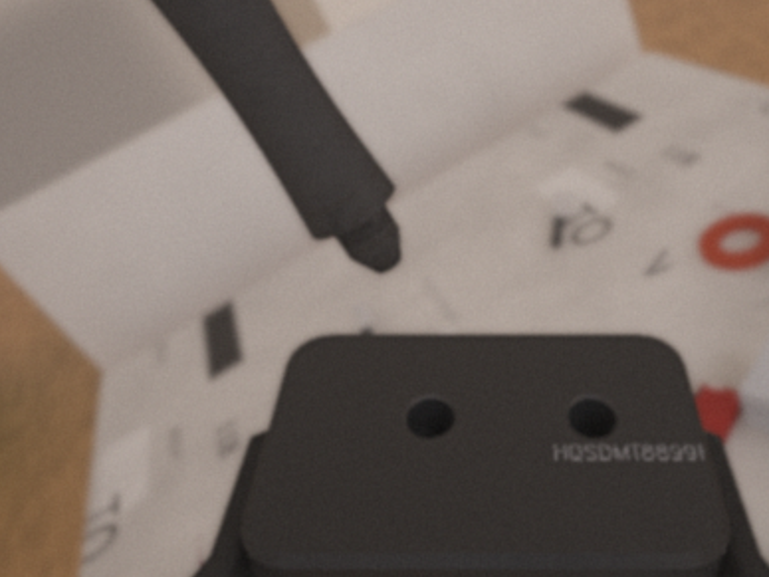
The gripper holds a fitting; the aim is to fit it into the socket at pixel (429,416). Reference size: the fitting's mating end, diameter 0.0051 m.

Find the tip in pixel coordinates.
x=389, y=265
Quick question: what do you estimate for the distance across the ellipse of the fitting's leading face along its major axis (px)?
30
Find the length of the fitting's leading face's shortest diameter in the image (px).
11
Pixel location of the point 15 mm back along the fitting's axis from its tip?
x=291, y=115
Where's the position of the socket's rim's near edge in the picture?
x=432, y=436
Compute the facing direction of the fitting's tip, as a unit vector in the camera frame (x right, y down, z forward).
[0.46, 0.79, 0.40]
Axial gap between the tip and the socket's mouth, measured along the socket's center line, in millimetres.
30.1 mm
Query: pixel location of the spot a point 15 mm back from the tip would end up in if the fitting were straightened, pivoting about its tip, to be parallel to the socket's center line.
x=372, y=111
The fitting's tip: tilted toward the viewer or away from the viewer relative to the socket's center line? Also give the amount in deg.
16 degrees toward
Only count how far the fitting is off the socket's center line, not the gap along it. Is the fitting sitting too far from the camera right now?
No
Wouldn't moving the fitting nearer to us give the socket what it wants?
No
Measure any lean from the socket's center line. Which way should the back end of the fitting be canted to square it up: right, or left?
It should be canted right.
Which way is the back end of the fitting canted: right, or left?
It's canted left.
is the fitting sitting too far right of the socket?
no
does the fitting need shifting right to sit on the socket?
yes
